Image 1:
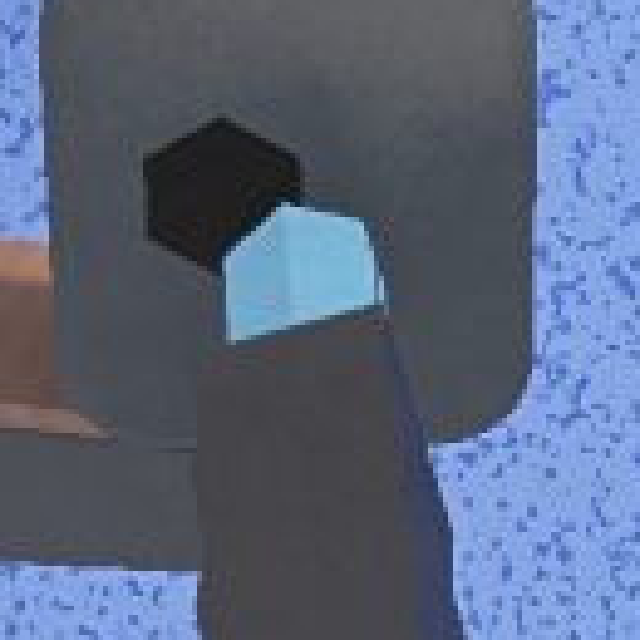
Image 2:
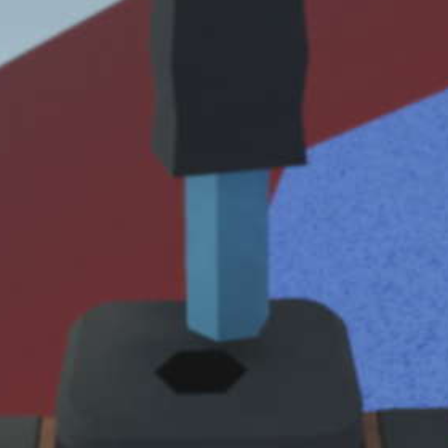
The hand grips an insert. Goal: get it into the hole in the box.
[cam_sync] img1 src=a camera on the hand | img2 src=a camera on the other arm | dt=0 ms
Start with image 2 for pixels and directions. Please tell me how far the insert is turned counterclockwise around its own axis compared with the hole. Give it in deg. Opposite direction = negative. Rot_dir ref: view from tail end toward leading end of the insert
+14
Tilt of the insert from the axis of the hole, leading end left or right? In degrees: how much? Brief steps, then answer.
Leading end at (228, 323)
30 mm back along its center line: (226, 8)
If it were straight, that would be at (225, 13)
The difference has a component of 1.4 px right
At about 11.59 px/mm, that's 1.4 / 11.59 = 0.1 mm
Its tail end leans asin(0.1 / 30) = 0° that way
=> 0°
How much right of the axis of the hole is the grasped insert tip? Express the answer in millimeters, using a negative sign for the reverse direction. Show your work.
Leading end at (228, 323), hole at (201, 371)
Gap along the axis ≈ 2.6 mm
Pushed straight in, it lands at (228, 348)
Its miss has a component of 27.9 px right
Scale that way ≈ 10.81 px/mm
Offset = 27.9 / 10.81 = 2.6 mm
=> +2.6
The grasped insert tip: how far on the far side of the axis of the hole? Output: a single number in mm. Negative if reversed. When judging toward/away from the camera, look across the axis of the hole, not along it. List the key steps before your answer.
Image 2: leading end at (228, 323), hole at (201, 371)
Image 1: leading end at (304, 271), hole at (223, 198)
Let g be the gap along the axis, d the offset away from image 2's camera, and s the offset to the right in image 2
s ≈ 2.6 mm
In image 2 it looks 4.3 mm out along the axis: 0.85 g + 0.52 d - 0.01 s = 4.3
In image 1 it looks 4.2 mm across the axis (right is positive): 0.99 d + 0.11 s = 4.2
Solving: g = 2.7 mm, d = 4.0 mm
=> +4.0
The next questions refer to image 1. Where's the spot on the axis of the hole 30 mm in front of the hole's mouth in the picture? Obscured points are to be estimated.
(191, 524)
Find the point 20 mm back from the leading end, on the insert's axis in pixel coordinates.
(325, 488)
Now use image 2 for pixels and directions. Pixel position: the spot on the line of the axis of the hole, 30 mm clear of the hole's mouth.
(195, 57)
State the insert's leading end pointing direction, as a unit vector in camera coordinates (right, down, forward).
[0.00, 0.96, 0.27]
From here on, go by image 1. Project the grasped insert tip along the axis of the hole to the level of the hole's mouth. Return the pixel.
(306, 246)
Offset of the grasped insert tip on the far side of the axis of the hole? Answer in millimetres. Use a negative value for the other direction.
+2.2
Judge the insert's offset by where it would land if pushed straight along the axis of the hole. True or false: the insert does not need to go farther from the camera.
True
